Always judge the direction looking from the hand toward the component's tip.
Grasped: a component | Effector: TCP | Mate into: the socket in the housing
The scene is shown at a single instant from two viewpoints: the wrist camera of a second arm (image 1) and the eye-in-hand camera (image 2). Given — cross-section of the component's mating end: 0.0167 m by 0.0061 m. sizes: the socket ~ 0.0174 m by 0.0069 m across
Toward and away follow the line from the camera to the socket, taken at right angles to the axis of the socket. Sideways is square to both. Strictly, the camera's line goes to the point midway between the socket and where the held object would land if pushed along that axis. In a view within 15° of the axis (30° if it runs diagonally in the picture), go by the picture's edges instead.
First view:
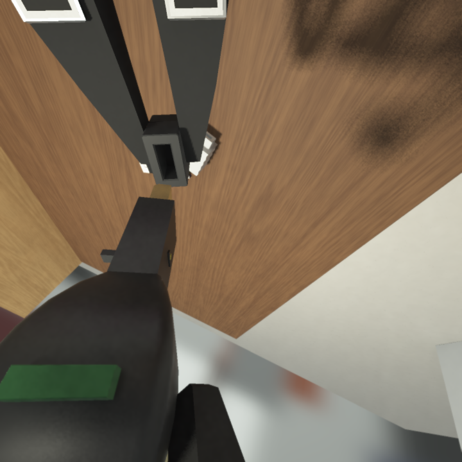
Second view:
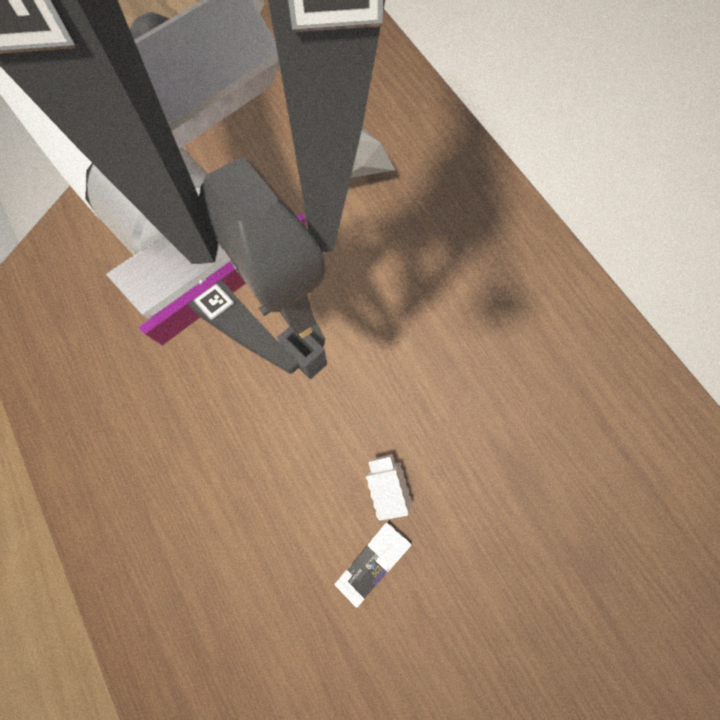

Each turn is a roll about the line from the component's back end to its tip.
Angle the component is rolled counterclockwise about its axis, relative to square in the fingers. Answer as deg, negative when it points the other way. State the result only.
+29
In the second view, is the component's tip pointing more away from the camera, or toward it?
Away
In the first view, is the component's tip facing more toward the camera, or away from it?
Away
